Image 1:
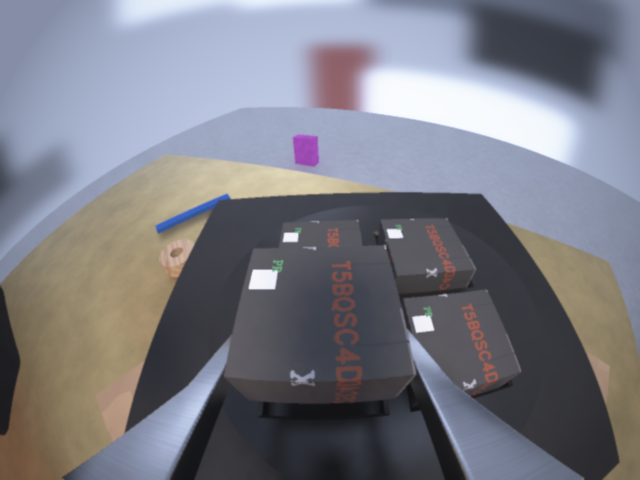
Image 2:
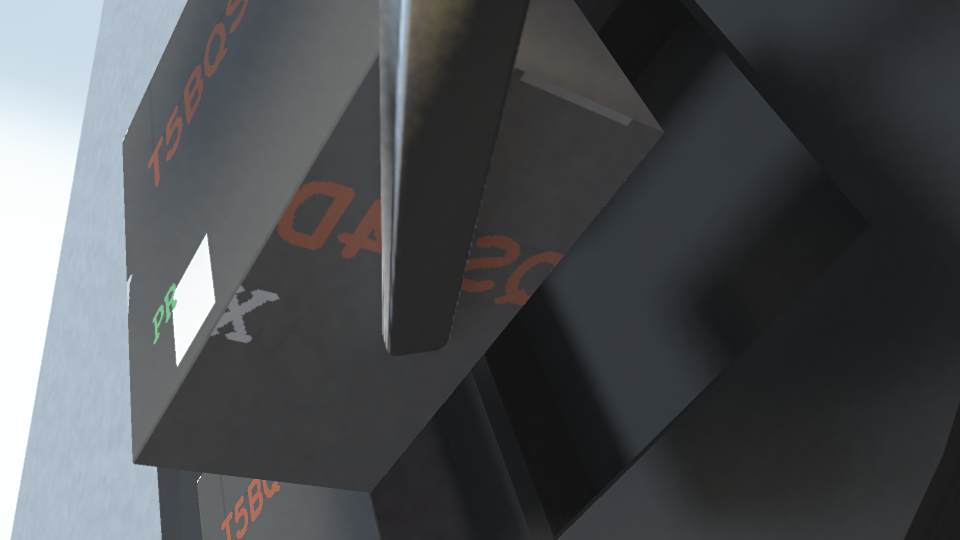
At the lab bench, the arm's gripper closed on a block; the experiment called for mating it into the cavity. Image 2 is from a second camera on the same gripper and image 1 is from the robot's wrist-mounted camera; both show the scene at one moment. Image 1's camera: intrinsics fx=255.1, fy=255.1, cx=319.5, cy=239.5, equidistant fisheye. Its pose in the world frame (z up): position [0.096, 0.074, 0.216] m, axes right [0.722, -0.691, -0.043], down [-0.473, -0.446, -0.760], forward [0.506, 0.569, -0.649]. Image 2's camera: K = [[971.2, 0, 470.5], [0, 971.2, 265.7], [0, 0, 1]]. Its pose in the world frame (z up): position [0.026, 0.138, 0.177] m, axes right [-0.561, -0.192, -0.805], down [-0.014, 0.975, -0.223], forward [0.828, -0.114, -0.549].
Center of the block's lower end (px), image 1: (321, 340)
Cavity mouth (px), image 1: (322, 361)
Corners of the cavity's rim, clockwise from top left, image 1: (272, 315), (372, 312), (385, 412), (261, 413)
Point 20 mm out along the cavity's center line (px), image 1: (320, 345)
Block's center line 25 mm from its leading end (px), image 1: (319, 308)
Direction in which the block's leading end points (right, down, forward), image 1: [0.03, 0.76, 0.65]
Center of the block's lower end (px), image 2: (435, 173)
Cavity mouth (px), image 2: (592, 234)
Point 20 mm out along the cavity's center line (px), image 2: (478, 197)
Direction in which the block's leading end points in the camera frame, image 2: [0.81, 0.23, 0.54]
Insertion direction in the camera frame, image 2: [0.81, 0.22, 0.55]
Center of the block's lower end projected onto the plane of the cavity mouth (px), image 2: (596, 227)
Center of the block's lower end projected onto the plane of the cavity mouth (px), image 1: (323, 363)
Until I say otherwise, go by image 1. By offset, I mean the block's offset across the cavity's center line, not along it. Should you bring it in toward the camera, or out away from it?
Out away from it
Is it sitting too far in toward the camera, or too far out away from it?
Too far in toward the camera
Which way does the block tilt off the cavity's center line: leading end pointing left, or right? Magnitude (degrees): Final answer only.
Left, 1°
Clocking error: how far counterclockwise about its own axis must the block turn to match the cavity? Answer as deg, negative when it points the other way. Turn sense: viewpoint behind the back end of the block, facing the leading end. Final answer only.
0
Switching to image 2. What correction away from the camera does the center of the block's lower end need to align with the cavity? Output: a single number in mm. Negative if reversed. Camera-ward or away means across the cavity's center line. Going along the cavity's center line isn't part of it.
0.2
